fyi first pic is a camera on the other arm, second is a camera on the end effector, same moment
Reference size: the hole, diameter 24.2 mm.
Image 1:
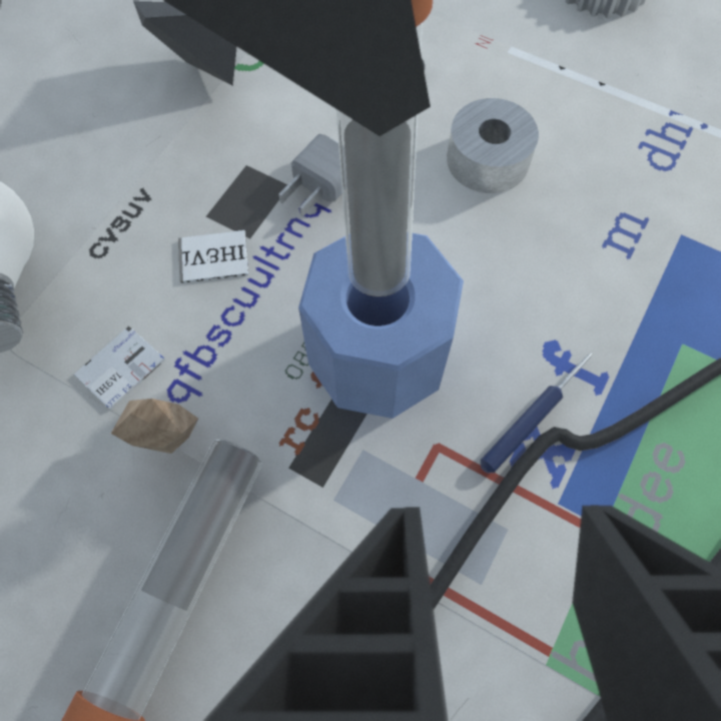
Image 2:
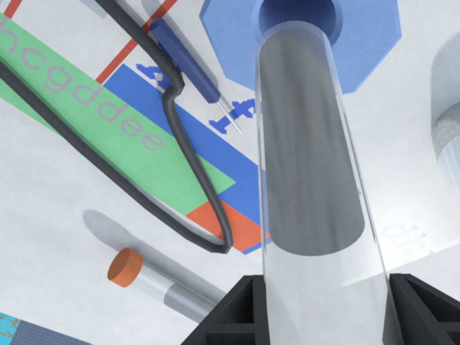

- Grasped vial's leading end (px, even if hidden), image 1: (379, 272)
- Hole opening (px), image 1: (377, 295)
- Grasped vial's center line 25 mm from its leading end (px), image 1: (378, 224)
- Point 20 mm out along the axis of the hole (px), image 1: (378, 267)
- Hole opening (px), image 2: (296, 23)
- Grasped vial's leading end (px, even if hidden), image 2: (291, 54)
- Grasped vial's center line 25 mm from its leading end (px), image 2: (299, 109)
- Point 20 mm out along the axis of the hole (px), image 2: (293, 59)
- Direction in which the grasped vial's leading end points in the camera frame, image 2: [0.01, -0.72, 0.69]
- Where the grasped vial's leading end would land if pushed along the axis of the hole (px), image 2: (294, 23)
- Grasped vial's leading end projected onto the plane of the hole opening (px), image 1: (378, 296)
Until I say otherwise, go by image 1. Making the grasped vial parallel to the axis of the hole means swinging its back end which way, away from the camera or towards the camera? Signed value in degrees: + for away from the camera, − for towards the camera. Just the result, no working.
-7
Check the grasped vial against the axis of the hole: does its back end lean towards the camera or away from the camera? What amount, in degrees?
7 degrees away
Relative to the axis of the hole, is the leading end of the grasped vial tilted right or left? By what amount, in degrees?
2 degrees right
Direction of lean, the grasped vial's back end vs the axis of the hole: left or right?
Left
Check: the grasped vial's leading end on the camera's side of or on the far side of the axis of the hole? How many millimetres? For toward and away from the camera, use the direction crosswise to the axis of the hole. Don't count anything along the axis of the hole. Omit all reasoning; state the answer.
0.6 mm to the camera's side
